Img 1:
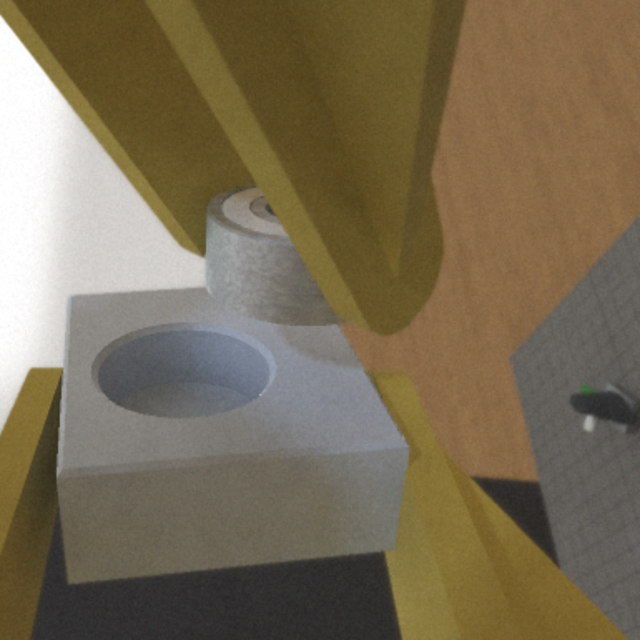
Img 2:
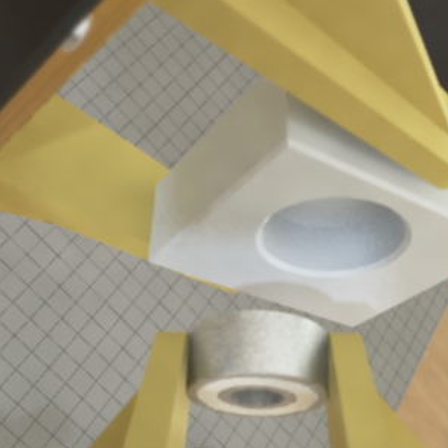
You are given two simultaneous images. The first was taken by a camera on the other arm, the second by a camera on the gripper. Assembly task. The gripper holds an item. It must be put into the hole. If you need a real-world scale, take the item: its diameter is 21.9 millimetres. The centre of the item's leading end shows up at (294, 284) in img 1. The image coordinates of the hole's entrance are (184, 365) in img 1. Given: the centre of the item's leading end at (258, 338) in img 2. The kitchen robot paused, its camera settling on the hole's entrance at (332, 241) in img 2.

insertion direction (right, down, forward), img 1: [0.00, 0.90, 0.44]
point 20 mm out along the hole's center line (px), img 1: (180, 223)
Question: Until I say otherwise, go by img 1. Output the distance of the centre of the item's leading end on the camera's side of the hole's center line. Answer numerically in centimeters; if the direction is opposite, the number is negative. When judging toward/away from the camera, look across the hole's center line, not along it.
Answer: +0.26
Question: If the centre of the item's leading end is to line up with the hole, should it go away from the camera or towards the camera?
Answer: away
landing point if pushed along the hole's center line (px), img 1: (291, 376)
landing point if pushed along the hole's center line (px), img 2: (259, 265)
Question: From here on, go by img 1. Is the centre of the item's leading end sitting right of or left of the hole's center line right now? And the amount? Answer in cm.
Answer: 1.40 cm right
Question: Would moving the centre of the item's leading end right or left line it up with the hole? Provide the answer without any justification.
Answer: left
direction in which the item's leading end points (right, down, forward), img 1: [-0.03, 0.90, 0.44]
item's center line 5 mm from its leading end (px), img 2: (257, 368)
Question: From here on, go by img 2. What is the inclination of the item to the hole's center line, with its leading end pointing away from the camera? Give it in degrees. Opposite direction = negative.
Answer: -1
